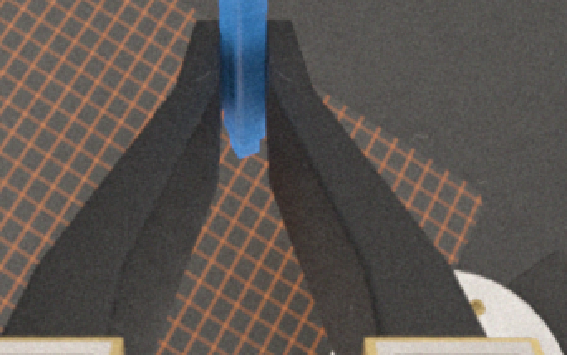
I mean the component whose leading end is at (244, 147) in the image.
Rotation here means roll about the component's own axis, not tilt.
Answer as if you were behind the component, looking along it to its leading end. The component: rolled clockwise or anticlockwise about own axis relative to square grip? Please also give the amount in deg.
anticlockwise, 25°

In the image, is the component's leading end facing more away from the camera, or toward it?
away

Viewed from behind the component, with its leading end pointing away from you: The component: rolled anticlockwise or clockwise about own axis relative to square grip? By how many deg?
anticlockwise, 25°

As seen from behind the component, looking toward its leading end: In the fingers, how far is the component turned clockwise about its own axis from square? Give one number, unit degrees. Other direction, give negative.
-25

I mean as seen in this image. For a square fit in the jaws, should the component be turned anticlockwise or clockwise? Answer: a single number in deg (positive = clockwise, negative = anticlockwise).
+25
